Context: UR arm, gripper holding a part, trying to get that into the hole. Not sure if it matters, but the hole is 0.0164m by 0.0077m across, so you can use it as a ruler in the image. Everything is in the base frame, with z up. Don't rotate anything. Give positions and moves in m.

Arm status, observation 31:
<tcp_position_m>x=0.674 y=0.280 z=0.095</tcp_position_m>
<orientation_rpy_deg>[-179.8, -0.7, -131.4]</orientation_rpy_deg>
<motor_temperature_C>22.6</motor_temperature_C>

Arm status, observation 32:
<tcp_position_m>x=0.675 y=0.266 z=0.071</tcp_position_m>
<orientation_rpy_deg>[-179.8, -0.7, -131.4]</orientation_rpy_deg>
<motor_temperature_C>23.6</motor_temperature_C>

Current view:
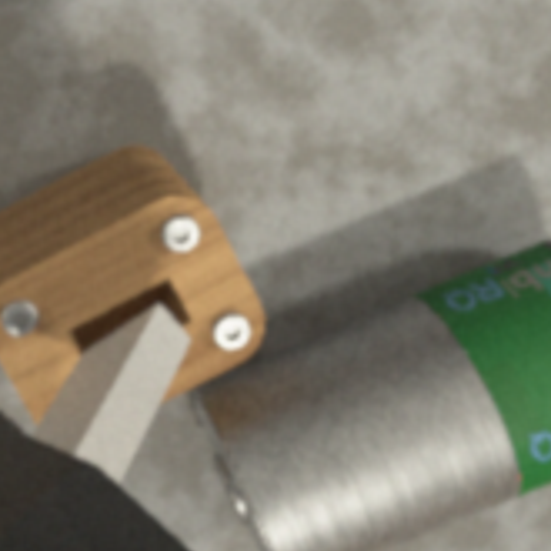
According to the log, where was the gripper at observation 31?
x=0.674 y=0.280 z=0.095

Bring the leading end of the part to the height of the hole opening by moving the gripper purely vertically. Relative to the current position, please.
x=0.000 y=0.000 z=-0.007
